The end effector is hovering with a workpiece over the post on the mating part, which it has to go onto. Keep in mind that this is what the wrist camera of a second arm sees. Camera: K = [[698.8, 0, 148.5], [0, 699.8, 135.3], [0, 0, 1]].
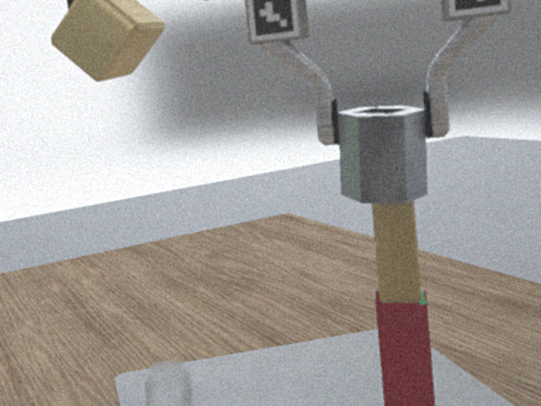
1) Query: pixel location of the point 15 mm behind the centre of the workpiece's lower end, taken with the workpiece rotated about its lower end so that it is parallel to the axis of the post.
(379, 148)
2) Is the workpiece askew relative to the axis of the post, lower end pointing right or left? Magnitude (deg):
Left, 3 deg
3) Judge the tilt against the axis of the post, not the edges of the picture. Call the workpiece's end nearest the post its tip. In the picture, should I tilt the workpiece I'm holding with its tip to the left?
No
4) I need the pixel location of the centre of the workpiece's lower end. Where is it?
(383, 195)
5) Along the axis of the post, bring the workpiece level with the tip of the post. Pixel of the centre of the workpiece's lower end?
(383, 201)
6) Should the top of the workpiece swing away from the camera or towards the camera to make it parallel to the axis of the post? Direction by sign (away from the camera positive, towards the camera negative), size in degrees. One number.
1
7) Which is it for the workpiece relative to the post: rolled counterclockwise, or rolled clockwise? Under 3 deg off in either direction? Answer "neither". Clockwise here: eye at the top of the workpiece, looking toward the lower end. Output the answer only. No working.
Clockwise
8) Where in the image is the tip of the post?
(392, 200)
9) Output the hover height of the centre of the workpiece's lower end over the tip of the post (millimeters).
2 mm
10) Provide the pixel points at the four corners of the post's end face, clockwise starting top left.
(372, 197), (413, 195), (414, 203), (371, 205)
